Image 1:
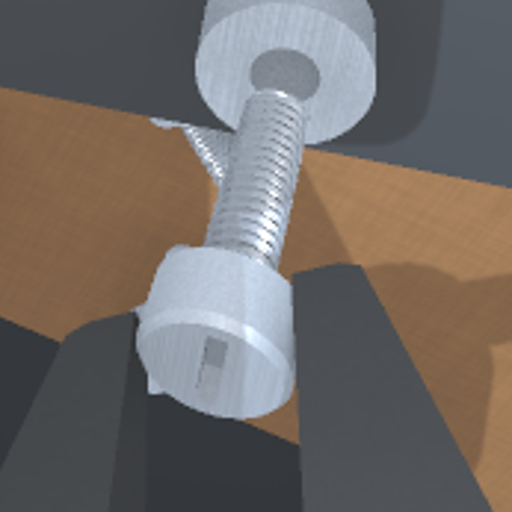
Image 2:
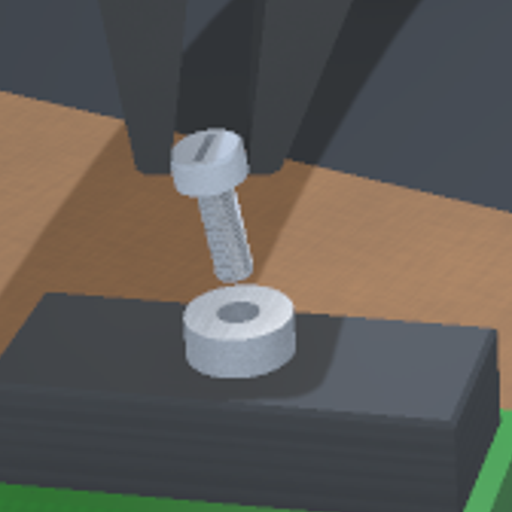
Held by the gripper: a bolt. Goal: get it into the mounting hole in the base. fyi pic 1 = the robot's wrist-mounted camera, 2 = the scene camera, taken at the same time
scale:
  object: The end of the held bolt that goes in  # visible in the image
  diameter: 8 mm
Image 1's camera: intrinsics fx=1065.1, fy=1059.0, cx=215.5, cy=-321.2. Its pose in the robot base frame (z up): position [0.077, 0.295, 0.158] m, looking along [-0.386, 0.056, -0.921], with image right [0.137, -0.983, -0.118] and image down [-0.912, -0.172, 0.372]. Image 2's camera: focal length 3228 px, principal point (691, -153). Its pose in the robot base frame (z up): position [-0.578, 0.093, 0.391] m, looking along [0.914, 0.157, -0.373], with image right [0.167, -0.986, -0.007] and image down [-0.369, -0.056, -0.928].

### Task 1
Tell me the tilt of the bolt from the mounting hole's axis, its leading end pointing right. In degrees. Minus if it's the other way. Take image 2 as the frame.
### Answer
8.3

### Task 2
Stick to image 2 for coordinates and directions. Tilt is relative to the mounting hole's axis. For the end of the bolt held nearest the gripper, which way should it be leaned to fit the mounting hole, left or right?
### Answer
right

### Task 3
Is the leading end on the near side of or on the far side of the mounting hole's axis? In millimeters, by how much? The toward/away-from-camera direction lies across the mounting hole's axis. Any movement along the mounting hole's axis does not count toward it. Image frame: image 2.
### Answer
far side, 2.1 mm

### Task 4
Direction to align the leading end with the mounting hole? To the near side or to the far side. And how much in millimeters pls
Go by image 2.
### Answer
near side, 2.1 mm

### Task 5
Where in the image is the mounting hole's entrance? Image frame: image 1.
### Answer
(284, 76)

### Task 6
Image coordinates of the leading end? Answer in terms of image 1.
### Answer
(276, 112)

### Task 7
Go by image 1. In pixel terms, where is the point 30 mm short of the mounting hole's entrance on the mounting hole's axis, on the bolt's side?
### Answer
(267, 293)

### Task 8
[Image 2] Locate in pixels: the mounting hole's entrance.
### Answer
(238, 312)

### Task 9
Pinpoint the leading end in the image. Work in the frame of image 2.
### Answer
(235, 272)

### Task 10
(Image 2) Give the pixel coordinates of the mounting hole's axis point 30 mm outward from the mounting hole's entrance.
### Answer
(229, 183)

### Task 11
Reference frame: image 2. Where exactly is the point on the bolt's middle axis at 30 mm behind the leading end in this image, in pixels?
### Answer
(205, 149)

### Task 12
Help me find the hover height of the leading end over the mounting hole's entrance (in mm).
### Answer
8.3 mm

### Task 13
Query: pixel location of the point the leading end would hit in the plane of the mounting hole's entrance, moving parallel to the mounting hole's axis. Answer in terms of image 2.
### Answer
(237, 307)

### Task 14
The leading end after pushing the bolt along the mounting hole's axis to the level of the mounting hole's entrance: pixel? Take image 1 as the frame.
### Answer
(281, 63)

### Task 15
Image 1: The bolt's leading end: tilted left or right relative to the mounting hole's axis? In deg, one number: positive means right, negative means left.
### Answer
7.4

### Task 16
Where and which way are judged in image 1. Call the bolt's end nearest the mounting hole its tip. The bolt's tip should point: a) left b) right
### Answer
a
